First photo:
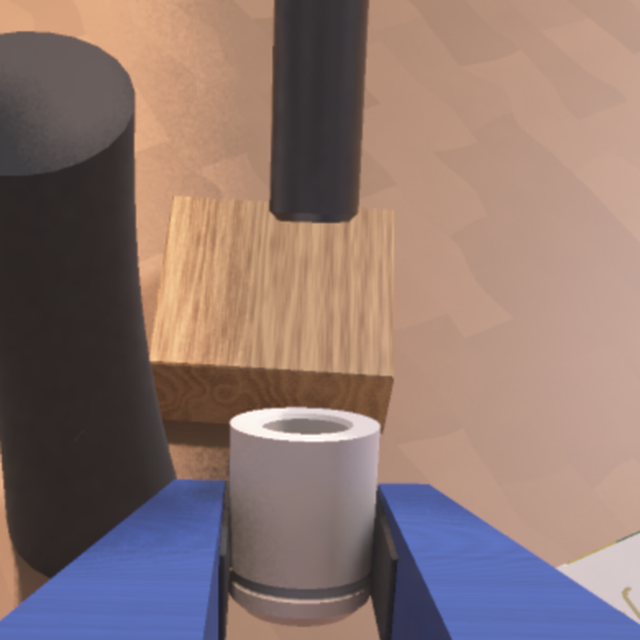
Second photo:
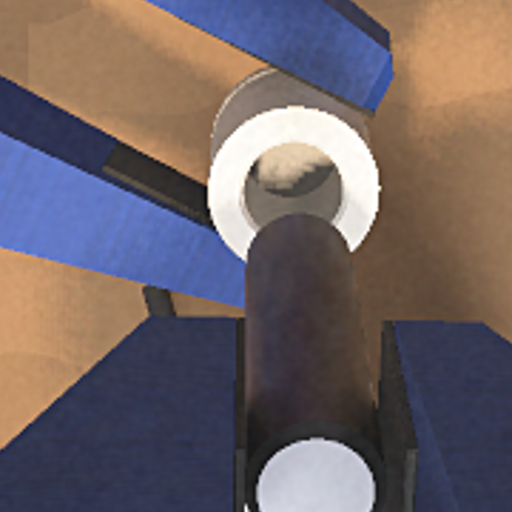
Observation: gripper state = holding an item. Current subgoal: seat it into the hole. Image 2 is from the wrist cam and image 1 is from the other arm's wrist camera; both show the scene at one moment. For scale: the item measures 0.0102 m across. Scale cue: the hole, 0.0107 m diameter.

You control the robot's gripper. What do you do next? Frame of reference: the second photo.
It's lined up and straight, so slide it straight in.
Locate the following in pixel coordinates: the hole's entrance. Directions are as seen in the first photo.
(305, 423)
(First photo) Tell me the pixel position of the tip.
(313, 221)
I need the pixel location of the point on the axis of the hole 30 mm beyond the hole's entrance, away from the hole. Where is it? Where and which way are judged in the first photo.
(314, 160)
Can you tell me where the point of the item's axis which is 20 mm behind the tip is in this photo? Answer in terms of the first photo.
(320, 25)
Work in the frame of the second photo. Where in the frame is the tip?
(298, 262)
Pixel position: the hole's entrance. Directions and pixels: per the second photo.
(293, 192)
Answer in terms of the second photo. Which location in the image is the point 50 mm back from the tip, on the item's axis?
(314, 477)
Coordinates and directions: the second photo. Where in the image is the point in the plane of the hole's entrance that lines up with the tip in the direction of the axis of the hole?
(293, 194)
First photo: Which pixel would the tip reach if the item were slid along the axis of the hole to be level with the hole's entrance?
(306, 423)
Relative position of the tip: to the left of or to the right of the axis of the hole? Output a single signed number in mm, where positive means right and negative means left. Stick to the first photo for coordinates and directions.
0.1
